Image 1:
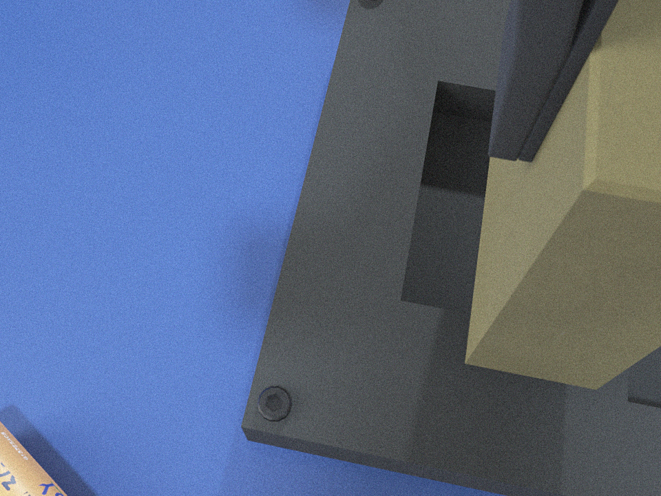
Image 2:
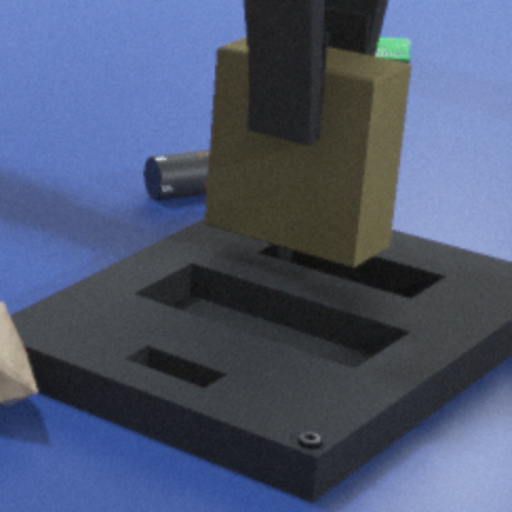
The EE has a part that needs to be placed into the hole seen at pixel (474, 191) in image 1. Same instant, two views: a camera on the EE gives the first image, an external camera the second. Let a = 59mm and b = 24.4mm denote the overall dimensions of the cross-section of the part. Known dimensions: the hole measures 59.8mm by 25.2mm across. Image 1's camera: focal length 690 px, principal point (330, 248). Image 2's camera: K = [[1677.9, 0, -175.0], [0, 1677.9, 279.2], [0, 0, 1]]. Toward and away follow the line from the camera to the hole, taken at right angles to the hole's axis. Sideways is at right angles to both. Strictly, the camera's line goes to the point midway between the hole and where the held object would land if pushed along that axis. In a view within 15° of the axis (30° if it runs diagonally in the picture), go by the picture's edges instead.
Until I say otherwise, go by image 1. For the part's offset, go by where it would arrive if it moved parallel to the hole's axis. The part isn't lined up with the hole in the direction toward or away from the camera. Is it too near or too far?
Too near
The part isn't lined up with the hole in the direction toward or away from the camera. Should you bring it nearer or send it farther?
Farther
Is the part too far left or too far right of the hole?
right
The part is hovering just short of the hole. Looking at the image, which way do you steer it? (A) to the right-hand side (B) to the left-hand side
B
